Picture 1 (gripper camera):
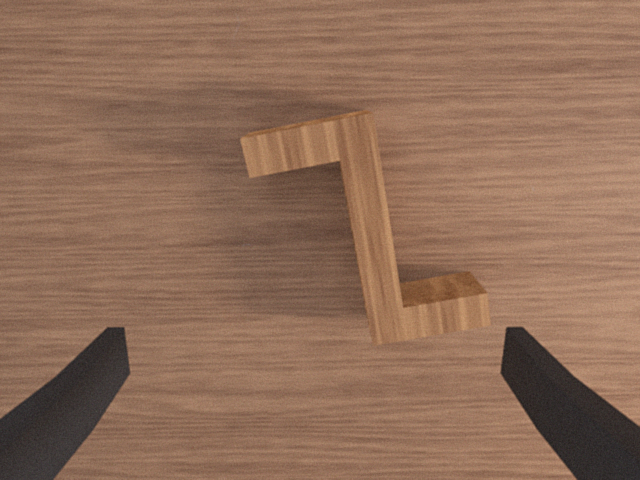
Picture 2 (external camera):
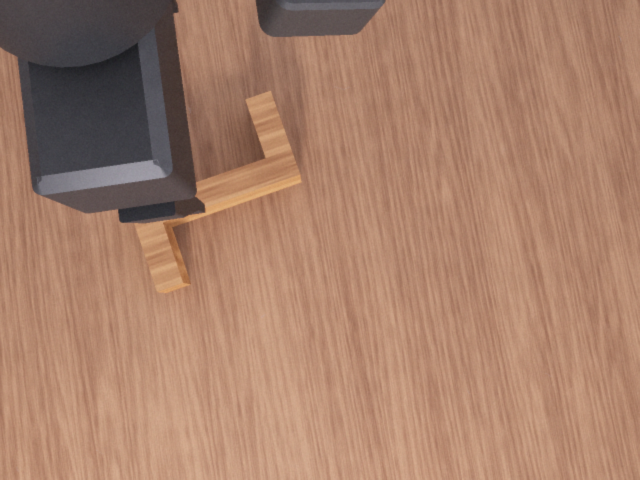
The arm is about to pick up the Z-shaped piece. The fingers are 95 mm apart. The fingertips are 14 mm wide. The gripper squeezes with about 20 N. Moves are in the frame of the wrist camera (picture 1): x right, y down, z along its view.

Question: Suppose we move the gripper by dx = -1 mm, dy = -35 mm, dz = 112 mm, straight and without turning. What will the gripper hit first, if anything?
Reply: Nothing
